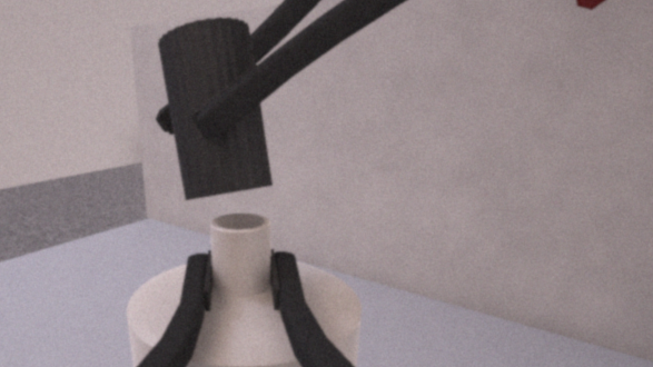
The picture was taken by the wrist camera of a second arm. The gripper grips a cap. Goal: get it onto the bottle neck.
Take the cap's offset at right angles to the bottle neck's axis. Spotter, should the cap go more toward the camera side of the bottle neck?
Yes
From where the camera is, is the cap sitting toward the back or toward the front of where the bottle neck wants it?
back
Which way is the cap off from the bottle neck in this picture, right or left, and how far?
Left, 2.1 mm
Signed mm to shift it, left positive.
-2.1 mm
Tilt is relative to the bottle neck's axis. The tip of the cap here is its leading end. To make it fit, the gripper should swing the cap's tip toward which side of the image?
Left
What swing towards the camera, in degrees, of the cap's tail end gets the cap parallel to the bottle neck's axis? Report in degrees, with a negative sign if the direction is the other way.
+14.0
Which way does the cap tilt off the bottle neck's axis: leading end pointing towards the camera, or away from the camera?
towards
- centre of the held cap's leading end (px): [228, 193]
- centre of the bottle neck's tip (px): [240, 221]
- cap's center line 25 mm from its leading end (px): [207, 63]
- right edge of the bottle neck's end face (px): [270, 220]
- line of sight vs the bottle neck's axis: 72.5 degrees
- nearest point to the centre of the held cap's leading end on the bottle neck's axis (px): [239, 199]
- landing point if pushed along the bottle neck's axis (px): [229, 214]
